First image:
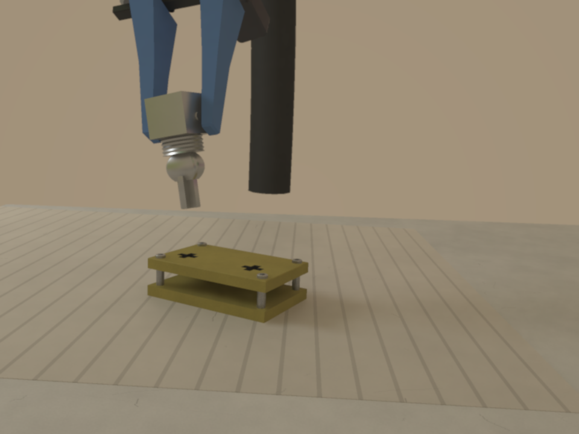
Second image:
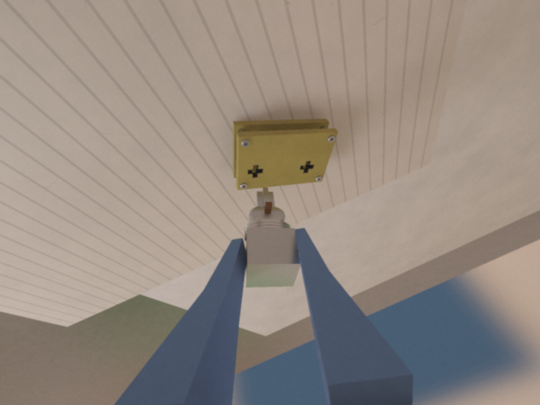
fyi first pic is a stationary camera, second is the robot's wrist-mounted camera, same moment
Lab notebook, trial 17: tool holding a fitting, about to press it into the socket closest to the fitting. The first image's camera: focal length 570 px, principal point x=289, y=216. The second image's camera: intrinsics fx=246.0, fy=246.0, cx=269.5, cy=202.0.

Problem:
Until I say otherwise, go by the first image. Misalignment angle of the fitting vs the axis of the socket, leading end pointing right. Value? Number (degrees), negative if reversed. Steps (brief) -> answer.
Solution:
Leading end at x=190, y=207
50 mm back along its center line: x=180, y=128
If it were straight, that would be at x=192, y=128
The difference has a component of 12.5 px left
At about 1.64 px/mm, that's 12.5 / 1.64 = 7.6 mm
Its back end leans asin(7.6 / 50) = 9° that way, so its leading end points right
Final answer: 9
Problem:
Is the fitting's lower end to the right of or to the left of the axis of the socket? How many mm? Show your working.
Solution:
Leading end at x=190, y=207, socket at x=187, y=255
Gap along the axis ≈ 30.5 mm
Pushed straight in, it lands at x=189, y=254
Its miss has a component of 2.1 px right
Scale that way ≈ 1.59 px/mm
Offset = 2.1 / 1.59 = 1.3 mm
Final answer: 1.3 mm right
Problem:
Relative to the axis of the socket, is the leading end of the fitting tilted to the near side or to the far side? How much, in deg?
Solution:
7° to the near side
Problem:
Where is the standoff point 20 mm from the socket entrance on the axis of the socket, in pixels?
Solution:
x=188, y=224
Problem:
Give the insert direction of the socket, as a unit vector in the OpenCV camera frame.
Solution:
[-0.05, 0.98, 0.17]
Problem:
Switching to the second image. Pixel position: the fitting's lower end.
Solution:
x=264, y=193
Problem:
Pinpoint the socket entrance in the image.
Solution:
x=255, y=171
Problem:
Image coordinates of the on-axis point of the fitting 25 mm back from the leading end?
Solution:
x=266, y=217
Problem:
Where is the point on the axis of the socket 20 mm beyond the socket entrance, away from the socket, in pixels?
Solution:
x=261, y=186
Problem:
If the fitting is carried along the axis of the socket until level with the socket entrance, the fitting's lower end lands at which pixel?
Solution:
x=255, y=169
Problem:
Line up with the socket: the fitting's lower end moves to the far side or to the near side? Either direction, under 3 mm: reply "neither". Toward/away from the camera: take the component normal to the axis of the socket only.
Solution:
neither
